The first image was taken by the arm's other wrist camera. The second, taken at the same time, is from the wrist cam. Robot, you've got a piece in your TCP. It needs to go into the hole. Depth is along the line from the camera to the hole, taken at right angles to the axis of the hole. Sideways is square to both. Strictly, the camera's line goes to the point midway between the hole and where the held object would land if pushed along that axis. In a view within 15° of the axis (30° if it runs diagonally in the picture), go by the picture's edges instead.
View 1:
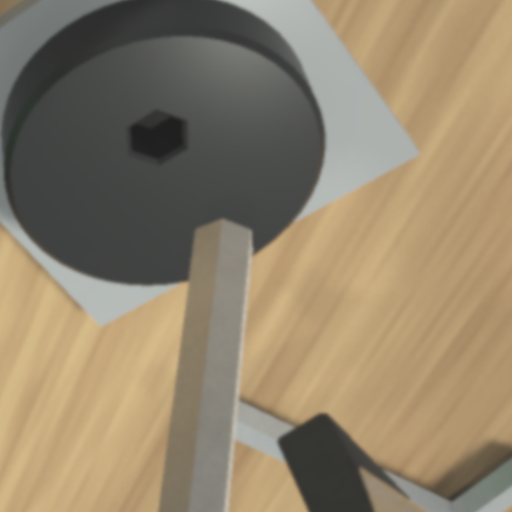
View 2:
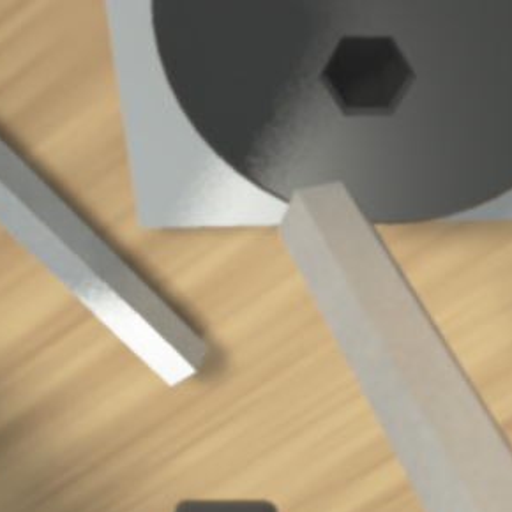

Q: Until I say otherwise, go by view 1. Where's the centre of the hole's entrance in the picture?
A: (157,138)
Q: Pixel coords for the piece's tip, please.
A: (224,237)
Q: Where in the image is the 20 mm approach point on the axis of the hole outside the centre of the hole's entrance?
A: (175,214)
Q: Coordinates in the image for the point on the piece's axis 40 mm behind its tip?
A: (196,482)
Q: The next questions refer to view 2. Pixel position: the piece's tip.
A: (319,217)
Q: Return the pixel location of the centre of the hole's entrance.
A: (367,77)
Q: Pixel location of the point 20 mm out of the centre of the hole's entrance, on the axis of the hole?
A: (377,168)
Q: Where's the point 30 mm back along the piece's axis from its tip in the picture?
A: (436,420)
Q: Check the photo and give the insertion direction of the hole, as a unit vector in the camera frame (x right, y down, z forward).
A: [-0.13, -0.64, 0.76]
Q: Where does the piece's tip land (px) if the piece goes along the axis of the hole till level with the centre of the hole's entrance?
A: (314,72)
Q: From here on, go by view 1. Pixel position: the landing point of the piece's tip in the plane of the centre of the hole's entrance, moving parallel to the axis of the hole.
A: (191,120)
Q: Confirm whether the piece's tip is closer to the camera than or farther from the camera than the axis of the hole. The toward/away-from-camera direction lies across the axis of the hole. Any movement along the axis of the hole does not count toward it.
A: closer
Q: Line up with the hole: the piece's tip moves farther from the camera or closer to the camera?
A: farther
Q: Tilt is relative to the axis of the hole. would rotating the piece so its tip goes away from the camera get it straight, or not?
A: yes
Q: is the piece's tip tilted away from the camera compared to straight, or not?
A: no
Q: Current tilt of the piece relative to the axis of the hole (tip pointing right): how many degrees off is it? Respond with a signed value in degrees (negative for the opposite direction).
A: 15
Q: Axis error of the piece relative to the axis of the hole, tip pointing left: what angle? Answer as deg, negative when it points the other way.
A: -15
